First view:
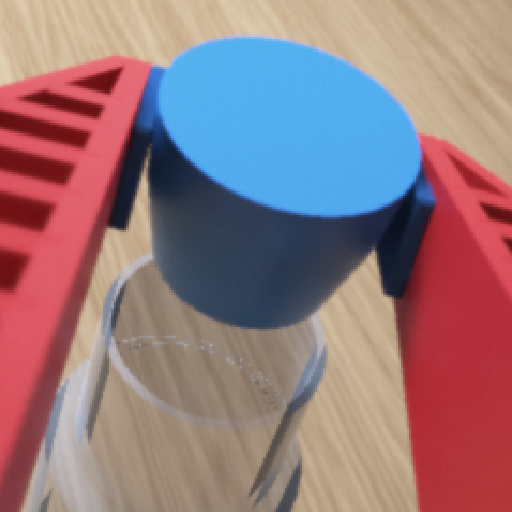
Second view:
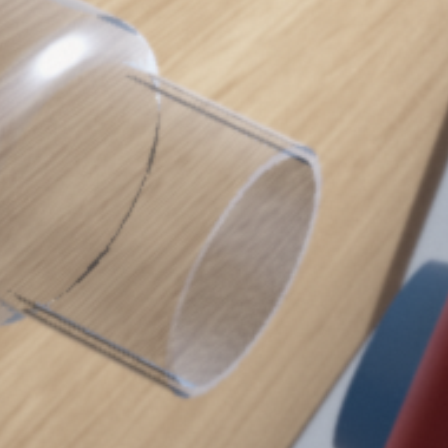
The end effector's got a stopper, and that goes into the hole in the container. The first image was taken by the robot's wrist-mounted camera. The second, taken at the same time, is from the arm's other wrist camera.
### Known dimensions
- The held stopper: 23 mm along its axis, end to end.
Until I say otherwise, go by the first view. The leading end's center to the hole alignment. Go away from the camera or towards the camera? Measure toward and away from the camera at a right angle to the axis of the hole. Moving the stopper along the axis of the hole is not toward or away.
Away
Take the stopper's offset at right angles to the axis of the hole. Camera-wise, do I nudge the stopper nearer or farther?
farther
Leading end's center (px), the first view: (244, 254)
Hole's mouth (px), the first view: (216, 329)
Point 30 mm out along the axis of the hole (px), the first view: (269, 176)
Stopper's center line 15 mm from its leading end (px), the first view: (274, 168)
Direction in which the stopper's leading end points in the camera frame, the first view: [-0.26, 0.79, 0.56]
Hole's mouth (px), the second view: (249, 273)
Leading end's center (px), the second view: (388, 356)
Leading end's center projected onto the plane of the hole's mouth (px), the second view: (231, 277)
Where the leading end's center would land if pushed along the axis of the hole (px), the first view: (208, 354)
